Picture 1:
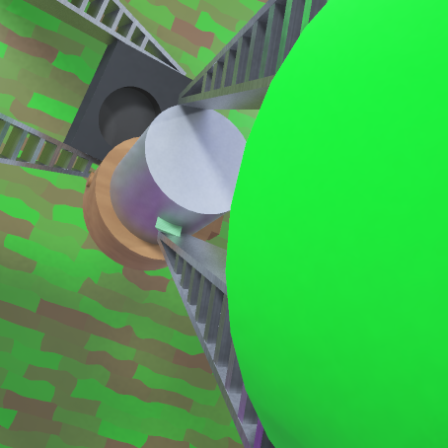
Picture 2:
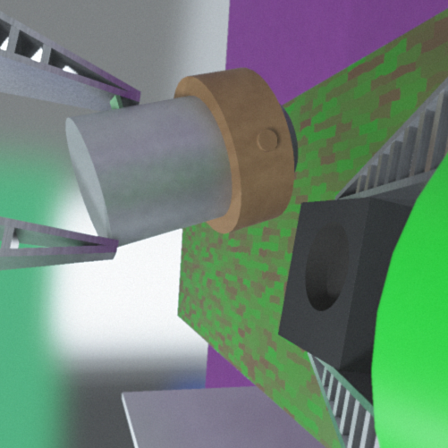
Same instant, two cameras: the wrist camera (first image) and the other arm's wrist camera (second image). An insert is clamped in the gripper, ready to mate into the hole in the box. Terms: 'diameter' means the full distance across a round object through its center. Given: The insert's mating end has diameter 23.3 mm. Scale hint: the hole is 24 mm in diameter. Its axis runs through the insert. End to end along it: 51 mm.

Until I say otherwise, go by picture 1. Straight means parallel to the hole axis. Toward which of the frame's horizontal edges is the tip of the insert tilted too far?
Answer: Toward the bottom edge

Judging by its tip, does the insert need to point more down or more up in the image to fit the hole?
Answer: up

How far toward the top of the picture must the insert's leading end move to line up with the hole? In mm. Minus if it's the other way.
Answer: +32.3

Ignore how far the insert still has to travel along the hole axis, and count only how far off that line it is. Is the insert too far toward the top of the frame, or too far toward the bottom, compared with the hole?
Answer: Too far toward the bottom
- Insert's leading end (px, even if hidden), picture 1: [134, 217]
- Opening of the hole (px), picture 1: [130, 119]
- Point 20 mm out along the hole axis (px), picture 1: [148, 119]
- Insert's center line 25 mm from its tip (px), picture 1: [162, 191]
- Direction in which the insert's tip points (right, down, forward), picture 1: [-0.32, 0.37, 0.87]
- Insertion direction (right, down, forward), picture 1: [-0.28, -0.09, 0.96]
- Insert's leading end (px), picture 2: [275, 141]
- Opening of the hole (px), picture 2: [325, 266]
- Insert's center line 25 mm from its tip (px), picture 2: [190, 161]
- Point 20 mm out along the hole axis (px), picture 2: [254, 253]
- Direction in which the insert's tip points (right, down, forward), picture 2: [0.86, -0.30, 0.42]
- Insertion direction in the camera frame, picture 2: [0.92, 0.16, 0.35]
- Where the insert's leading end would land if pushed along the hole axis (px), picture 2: [327, 155]
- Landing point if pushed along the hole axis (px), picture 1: [121, 209]

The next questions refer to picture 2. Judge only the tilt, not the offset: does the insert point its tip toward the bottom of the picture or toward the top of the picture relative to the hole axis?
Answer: Up

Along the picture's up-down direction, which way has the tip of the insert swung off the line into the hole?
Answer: Upward
